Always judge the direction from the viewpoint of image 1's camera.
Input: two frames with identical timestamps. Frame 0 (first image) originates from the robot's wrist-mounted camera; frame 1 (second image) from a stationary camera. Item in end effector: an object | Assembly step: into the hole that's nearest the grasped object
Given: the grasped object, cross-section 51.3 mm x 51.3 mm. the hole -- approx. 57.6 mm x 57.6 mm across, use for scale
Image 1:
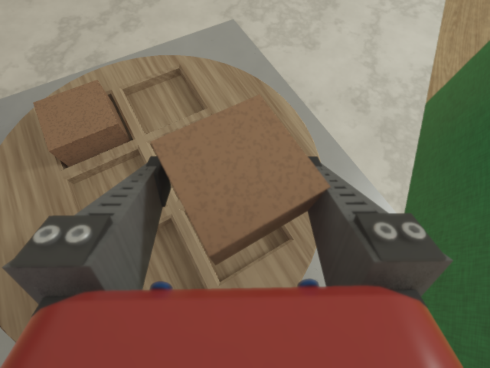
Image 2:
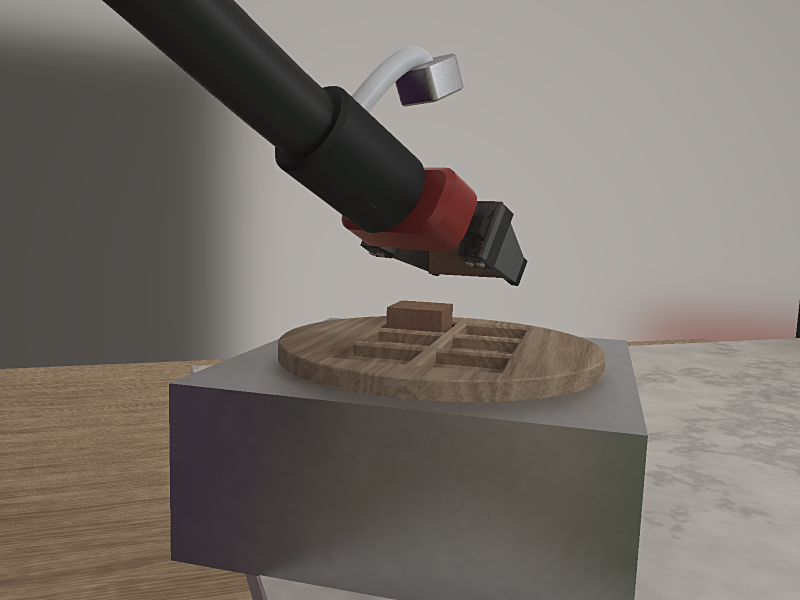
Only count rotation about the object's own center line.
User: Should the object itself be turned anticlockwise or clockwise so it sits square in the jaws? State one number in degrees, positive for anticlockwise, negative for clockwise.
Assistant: -29
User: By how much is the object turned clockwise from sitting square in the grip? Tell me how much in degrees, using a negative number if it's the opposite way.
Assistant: -29
